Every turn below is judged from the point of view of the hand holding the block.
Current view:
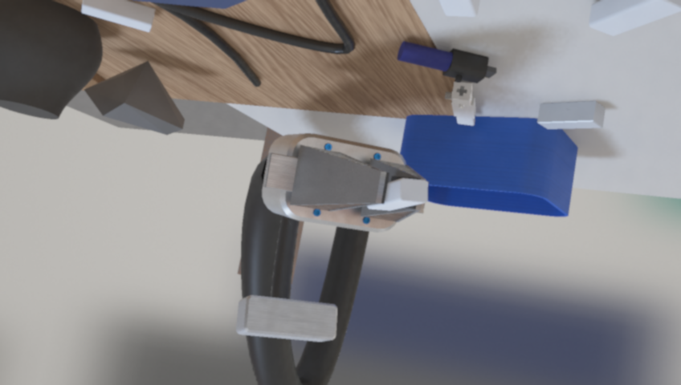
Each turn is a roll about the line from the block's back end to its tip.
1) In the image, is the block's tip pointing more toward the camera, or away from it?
Toward
